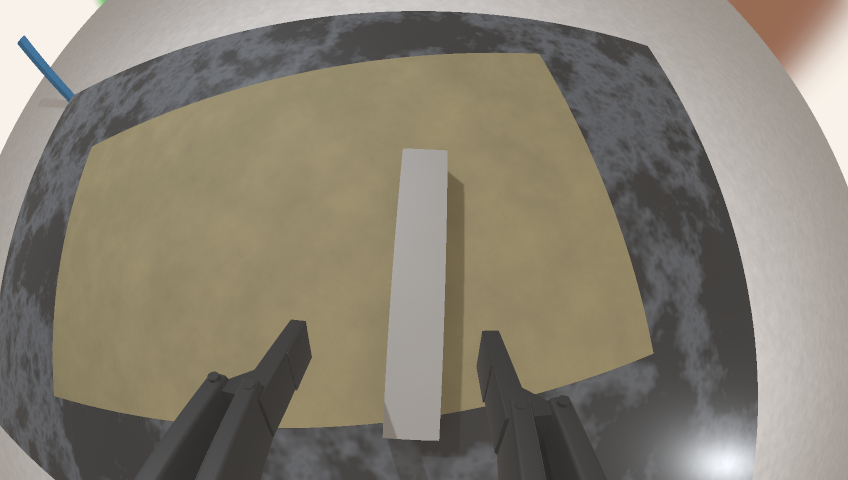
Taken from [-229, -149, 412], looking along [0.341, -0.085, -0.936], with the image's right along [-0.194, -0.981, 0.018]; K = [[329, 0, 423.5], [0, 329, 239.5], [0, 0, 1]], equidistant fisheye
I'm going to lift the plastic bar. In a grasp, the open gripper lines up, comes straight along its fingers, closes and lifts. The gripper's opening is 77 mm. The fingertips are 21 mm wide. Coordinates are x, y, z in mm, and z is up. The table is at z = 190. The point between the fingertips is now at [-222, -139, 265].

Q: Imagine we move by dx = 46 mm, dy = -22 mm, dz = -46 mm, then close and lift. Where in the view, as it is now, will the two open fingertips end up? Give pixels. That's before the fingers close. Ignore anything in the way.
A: [357, 264] and [482, 270]

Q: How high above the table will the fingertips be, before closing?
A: 29 mm

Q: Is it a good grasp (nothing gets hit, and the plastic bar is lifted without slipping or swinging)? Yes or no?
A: Yes
